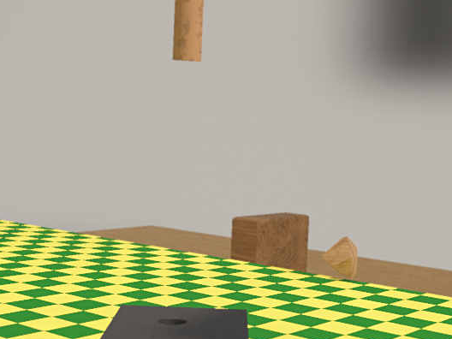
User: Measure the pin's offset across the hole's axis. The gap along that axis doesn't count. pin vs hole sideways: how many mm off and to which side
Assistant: 1.7 mm, right
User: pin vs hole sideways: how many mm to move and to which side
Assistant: 1.7 mm, left
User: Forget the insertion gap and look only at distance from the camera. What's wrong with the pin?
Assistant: Too close to the camera.
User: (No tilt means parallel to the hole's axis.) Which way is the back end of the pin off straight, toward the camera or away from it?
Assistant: Toward the camera, by 4°.
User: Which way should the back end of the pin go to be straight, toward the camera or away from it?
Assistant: Away from the camera, by 4°.
